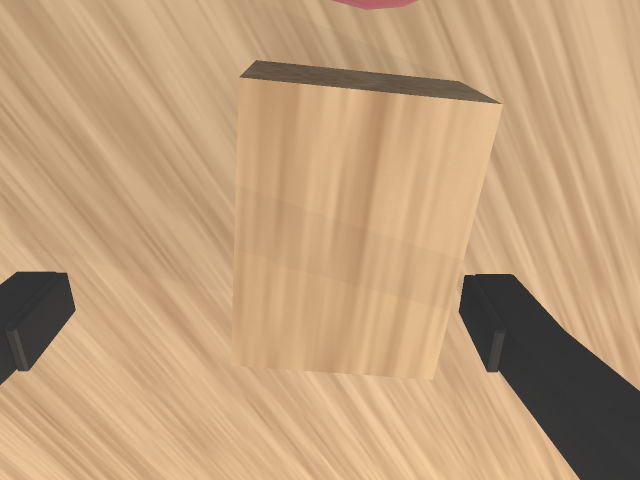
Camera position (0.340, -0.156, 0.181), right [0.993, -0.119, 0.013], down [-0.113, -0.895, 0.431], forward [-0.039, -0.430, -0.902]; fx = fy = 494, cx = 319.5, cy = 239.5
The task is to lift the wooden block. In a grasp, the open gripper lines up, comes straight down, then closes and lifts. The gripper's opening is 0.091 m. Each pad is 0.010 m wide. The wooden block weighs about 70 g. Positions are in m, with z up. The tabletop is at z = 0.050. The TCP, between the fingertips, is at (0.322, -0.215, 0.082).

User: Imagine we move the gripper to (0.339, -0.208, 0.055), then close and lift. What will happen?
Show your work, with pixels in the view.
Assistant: Open fingertips: (166, 210) and (495, 213)
Their height above the table: 0.005 m
Way in: clear.
The fingers overlap it by 0.028 m from their tips.
Width at the pads: 0.052 m
Once gripped, the pads press on it about 5° from head-on.
Weight: about 70 g
Center of mass: (345, 222), 0.002 m horizontally from the middle of where it's gripped
The pads can hold that.
Answer: It's held firmly, and lifts cleanly.

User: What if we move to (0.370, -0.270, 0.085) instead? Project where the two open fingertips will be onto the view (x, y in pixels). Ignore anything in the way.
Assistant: (306, 450) and (638, 450)
